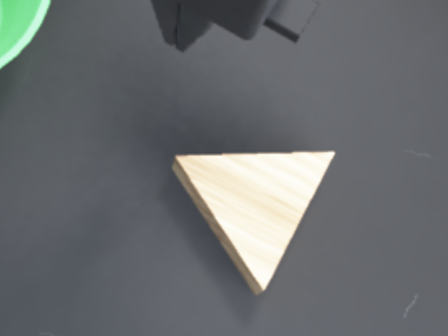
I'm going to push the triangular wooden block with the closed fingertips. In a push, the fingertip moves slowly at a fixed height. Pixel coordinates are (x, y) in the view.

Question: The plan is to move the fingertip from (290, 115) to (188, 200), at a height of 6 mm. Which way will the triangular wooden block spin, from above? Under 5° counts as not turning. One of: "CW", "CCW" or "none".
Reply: CCW
